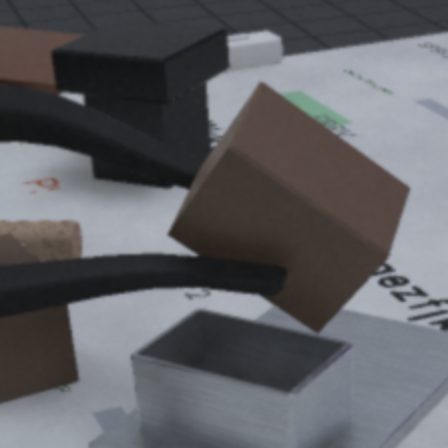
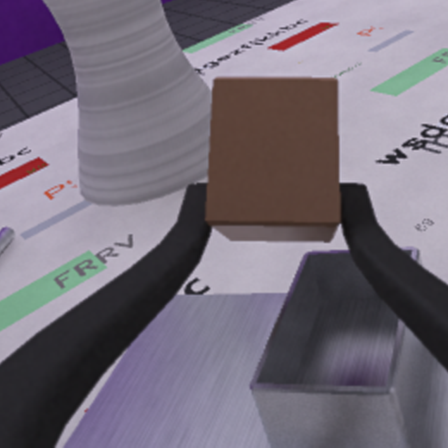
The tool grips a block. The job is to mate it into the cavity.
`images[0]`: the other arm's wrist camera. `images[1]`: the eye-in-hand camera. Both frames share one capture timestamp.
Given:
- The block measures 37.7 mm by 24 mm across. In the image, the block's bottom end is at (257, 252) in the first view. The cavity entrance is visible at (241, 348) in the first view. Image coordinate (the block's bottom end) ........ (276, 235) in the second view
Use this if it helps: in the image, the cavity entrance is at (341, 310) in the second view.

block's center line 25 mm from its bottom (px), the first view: (318, 176)
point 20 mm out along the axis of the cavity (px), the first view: (236, 262)
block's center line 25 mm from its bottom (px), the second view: (278, 114)
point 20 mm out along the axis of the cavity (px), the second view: (317, 227)
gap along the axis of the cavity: 18.9 mm
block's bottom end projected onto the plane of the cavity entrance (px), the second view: (300, 311)
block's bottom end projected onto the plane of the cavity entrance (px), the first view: (261, 332)
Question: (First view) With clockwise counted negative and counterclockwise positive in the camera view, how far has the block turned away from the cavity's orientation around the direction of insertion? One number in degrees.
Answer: +20.2°
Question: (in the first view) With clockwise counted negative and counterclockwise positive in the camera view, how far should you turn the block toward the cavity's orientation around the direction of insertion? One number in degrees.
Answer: -20.2°
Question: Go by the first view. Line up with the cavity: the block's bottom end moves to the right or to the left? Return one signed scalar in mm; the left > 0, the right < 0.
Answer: 4.6
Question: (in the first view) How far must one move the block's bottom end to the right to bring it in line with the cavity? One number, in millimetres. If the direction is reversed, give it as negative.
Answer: -4.6
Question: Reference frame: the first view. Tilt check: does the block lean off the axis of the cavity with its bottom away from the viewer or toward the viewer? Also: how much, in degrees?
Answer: away, 26.1°
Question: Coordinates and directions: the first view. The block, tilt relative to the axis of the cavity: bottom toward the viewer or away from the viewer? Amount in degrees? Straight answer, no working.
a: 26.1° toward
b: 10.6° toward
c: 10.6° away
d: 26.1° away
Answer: d
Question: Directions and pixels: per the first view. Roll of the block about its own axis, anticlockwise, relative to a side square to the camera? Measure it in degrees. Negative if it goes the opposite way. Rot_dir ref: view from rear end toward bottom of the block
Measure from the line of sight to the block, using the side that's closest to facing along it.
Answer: 10.2
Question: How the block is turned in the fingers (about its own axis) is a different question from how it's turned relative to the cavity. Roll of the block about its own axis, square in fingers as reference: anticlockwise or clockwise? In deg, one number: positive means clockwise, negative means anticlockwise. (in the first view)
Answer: 2.4
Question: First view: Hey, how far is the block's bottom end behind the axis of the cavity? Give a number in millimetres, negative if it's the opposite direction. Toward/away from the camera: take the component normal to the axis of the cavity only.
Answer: 7.6
